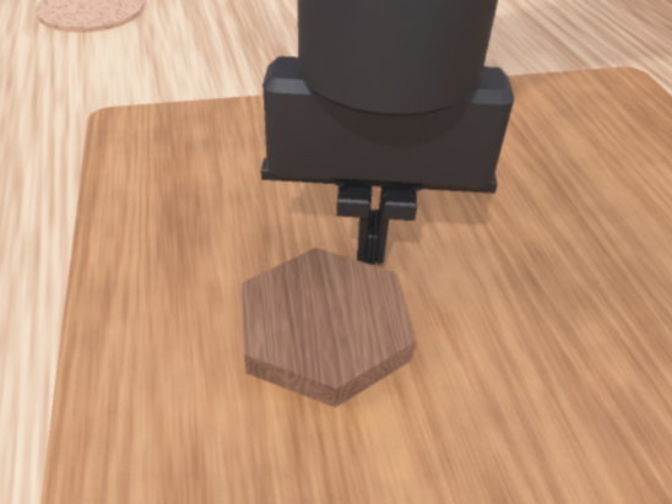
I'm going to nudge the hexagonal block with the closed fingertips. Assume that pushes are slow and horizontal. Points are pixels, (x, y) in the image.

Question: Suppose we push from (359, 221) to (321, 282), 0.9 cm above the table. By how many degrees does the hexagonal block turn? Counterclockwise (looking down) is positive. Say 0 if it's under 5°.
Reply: 14
